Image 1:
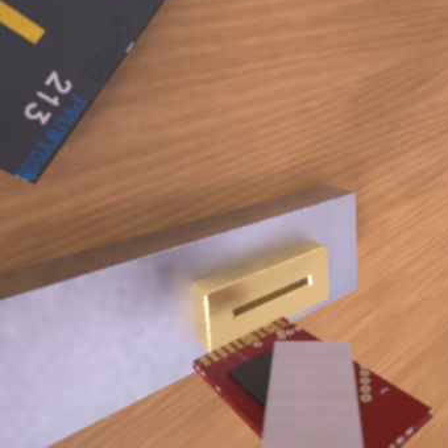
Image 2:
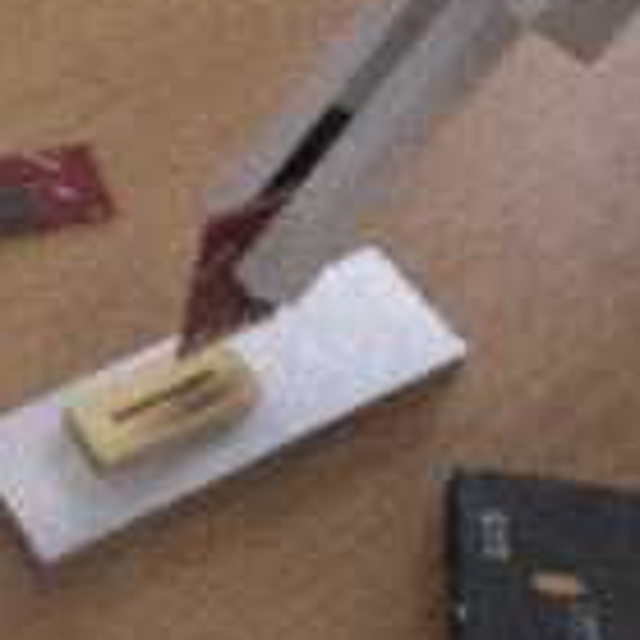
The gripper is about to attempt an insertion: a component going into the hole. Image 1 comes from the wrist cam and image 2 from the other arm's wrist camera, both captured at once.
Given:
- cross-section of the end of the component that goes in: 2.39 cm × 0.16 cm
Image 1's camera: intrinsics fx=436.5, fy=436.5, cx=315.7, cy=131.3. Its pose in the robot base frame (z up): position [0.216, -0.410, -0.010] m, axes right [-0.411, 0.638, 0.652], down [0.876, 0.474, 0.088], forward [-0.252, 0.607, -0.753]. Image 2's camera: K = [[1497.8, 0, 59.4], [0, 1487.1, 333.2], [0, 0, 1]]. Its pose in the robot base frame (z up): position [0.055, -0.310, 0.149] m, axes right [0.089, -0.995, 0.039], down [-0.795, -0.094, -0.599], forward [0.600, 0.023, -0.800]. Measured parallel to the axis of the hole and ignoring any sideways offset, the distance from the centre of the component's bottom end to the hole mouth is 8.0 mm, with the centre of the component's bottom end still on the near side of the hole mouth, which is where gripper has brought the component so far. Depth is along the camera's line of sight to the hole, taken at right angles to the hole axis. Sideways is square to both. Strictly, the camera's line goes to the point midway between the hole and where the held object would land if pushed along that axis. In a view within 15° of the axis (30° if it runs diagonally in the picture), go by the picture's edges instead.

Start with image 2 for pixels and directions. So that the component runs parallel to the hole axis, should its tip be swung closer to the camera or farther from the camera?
closer

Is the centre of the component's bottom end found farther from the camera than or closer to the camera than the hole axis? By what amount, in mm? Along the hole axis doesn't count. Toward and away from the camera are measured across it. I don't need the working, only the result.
11.5 mm farther

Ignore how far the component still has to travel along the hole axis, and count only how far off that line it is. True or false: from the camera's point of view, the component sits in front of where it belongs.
False

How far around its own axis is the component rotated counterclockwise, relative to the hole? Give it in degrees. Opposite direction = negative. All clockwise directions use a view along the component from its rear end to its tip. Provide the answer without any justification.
0

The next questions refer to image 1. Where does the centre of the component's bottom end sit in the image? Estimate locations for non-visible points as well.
(240, 340)

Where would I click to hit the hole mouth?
(274, 296)

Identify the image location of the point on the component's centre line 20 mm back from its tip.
(293, 381)

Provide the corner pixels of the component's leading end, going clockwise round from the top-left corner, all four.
(191, 360), (282, 316), (282, 322), (192, 367)

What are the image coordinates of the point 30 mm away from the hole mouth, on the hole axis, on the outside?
(356, 348)

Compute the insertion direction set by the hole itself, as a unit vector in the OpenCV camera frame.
[-0.65, -0.09, 0.75]

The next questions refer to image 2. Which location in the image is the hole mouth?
(163, 394)

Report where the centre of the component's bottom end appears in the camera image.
(226, 336)

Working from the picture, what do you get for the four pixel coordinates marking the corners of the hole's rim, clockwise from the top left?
(109, 414), (210, 367), (216, 374), (115, 422)

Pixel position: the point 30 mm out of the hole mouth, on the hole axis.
(178, 304)

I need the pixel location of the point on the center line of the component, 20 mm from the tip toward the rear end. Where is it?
(242, 278)

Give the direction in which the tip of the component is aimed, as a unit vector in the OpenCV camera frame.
[-0.06, 0.57, 0.82]

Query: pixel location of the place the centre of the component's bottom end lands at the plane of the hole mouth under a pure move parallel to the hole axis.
(221, 359)

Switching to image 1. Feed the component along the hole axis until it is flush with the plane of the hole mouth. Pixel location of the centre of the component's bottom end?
(223, 325)

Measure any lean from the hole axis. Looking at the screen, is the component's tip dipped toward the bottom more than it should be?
Yes

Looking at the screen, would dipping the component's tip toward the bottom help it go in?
No
